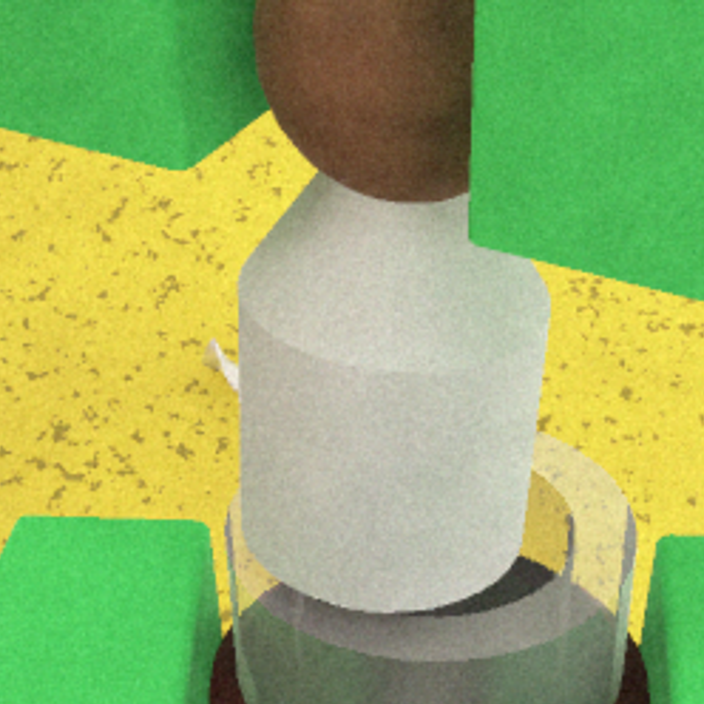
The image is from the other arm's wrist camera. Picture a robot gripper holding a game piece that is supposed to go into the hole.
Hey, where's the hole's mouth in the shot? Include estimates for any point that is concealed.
(432, 524)

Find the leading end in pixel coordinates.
(382, 530)

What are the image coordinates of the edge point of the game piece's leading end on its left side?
(252, 524)

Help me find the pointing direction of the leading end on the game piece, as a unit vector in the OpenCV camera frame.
[-0.11, 0.74, 0.66]

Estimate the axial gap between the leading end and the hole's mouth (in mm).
0.5

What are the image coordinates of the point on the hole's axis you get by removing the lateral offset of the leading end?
(433, 516)

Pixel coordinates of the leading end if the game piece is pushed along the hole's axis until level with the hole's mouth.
(382, 539)

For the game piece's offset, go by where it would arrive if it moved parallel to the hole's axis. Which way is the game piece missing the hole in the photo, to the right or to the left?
It's missing it to the left.

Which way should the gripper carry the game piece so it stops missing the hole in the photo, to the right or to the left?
It should carry it to the right.

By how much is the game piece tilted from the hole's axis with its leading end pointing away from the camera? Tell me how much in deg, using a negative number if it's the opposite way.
-1

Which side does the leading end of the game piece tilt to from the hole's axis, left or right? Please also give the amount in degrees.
3° left

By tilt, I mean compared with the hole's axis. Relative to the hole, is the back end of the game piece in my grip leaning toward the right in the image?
Yes

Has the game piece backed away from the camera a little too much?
No

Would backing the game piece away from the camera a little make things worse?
No
